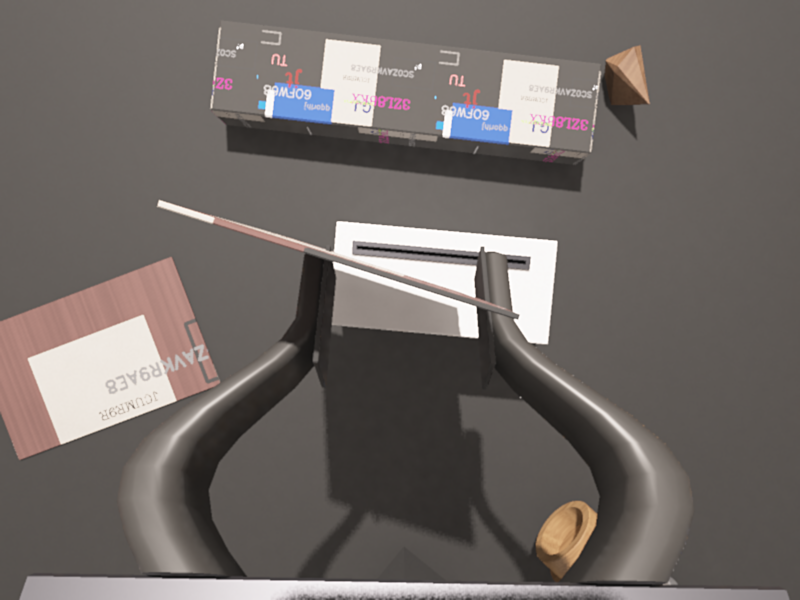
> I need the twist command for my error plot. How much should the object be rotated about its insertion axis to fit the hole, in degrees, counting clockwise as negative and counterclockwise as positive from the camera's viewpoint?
12°

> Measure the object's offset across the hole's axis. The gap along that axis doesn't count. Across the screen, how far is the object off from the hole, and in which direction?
21.1 mm to the left

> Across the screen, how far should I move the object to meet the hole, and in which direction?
21.1 mm to the right

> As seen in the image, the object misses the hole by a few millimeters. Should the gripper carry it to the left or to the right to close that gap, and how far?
To the right, 21.1 mm

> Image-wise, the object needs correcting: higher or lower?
Higher

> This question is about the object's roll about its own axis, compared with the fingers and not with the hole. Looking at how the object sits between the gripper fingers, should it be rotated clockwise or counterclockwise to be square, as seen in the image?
Counterclockwise

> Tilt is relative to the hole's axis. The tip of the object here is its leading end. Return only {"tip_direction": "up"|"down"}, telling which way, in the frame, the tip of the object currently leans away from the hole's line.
{"tip_direction": "up"}
